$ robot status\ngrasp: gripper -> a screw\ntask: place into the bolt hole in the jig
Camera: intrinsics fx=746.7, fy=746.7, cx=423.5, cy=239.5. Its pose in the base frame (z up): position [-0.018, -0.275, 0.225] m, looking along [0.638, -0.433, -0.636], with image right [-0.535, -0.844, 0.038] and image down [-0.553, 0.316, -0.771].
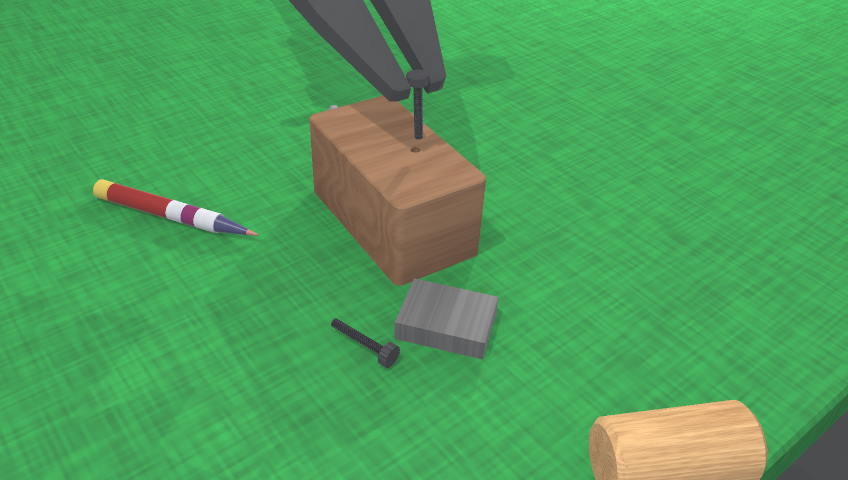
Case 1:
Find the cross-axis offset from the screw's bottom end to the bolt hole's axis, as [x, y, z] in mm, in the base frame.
[1.3, 0.7, 0.0]
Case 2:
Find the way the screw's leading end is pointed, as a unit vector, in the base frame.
[-0.03, -0.04, -1.00]
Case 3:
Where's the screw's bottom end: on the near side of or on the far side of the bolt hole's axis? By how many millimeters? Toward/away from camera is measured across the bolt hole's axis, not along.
0.7 mm to the near side
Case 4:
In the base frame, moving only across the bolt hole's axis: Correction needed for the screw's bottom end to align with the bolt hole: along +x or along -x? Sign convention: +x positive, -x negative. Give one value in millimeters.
1.3
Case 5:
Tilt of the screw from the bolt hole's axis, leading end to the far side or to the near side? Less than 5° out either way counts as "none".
none
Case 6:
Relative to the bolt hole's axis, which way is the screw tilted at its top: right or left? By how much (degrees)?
3° left
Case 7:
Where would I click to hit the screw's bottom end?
(418, 137)
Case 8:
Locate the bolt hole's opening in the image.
(415, 149)
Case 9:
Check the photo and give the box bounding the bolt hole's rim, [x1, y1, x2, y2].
[410, 147, 420, 152]
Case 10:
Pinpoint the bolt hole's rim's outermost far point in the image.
(415, 147)
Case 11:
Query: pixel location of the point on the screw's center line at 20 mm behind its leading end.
(418, 96)
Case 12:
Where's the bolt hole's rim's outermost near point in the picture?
(415, 152)
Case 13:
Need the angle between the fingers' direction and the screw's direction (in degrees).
66
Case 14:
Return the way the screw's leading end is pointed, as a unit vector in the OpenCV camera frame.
[0.01, 0.77, 0.63]
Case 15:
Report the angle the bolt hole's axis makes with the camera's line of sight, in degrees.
57
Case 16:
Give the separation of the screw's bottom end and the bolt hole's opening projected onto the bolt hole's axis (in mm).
7.1
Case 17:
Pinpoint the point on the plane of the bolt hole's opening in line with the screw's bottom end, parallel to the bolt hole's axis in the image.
(418, 150)
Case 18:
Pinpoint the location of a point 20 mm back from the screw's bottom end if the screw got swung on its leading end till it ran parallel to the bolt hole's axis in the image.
(420, 97)
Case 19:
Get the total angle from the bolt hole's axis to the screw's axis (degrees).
3
